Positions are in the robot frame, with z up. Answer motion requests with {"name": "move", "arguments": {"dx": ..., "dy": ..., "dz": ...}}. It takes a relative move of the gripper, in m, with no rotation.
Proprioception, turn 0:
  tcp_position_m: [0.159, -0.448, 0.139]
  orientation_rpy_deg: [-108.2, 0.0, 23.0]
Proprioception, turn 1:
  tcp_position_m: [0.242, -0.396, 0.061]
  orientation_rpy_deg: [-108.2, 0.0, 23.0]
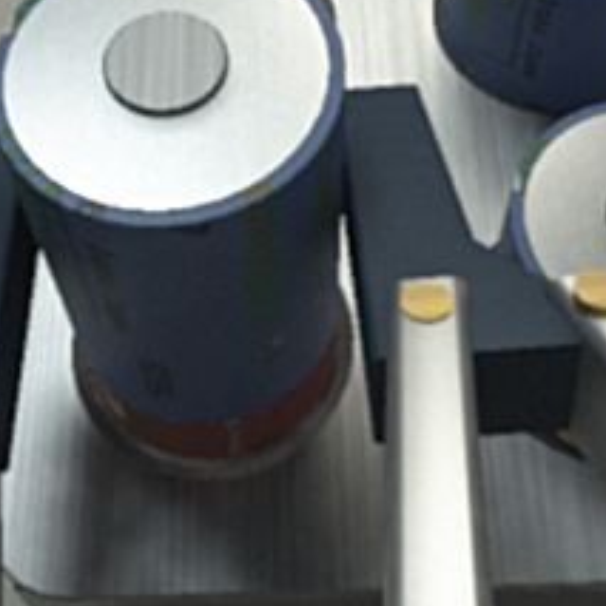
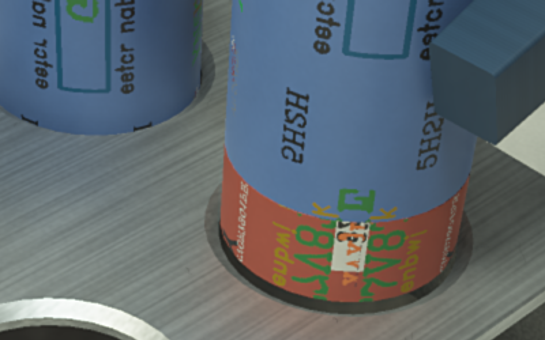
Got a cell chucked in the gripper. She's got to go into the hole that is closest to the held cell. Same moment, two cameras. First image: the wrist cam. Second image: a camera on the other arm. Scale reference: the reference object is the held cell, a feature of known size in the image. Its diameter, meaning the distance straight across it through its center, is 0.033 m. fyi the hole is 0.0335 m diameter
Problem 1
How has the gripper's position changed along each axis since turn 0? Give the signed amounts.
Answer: [0.083, 0.052, -0.078]
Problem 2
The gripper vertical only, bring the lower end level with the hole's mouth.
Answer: {"name": "move", "arguments": {"dx": 0.000, "dy": 0.000, "dz": 0.000}}
